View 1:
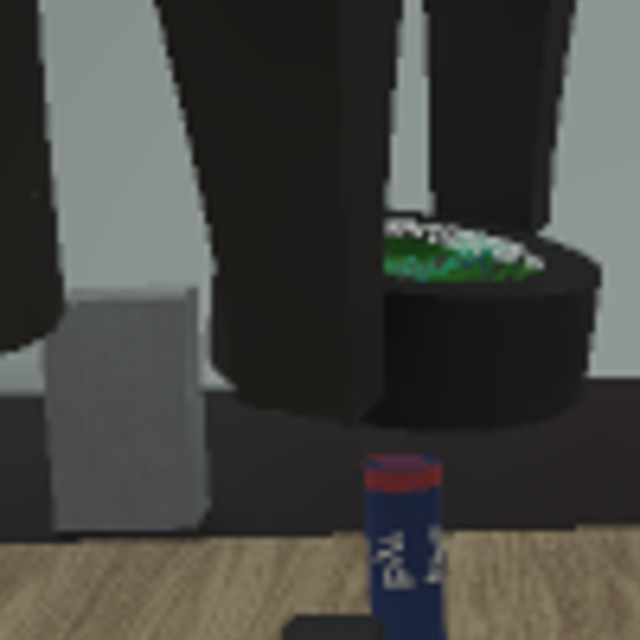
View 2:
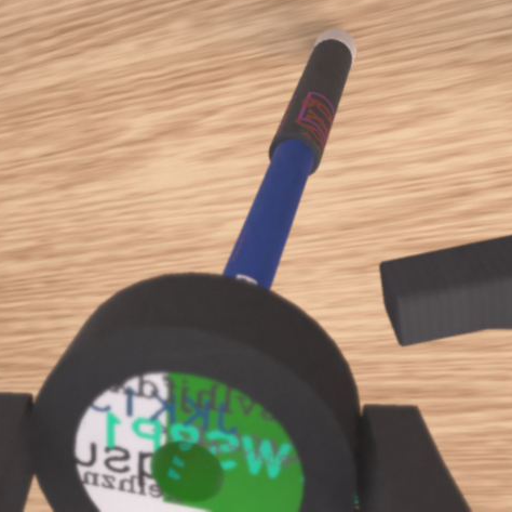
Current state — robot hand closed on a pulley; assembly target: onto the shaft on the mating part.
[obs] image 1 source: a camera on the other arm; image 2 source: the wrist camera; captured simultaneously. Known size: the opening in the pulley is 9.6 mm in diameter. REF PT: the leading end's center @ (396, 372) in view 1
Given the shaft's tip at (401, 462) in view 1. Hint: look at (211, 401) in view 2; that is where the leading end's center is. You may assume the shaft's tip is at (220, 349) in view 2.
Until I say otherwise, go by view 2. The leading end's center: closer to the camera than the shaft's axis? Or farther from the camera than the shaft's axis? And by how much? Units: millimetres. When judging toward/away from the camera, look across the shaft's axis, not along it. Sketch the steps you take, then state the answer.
View 2: leading end at (211, 401), shaft at (220, 349)
View 1: leading end at (396, 372), shaft at (401, 462)
Let g be the gap along the axis, d the offset away from view 2's camera, and s the offset to the right in view 2
s ≈ 1.4 mm
In view 2 it looks 7.1 mm out along the axis: 0.72 g + 0.7 d - 0.01 s = 7.1
In view 1 it looks 10.0 mm out along the axis: 0.97 g + 0.14 d - 0.18 s = 10.0
Solving: g = 10.7 mm, d = -0.8 mm
So: Closer, 0.8 mm
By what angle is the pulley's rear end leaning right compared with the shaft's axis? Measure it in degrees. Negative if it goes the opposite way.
1
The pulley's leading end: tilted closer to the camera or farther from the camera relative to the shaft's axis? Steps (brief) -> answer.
If it were straight, the pulley would be seen about 50° from end-on
It's seen about 40° from end-on
Its rear end leans 50 - 40 = 10° closer to the camera, so its leading end points farther from the camera
So: Farther
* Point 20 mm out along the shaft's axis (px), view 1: (396, 285)
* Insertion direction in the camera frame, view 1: [-0.01, 0.97, 0.26]
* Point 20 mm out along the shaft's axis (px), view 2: (180, 453)
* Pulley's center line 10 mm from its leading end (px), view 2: (194, 449)
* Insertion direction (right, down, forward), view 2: [0.24, -0.51, 0.83]
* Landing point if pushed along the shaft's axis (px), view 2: (230, 349)
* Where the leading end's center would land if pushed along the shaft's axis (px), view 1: (399, 465)
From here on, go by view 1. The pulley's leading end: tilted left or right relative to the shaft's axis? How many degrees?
Left, 8°
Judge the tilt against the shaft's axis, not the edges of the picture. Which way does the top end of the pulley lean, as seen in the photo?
Right
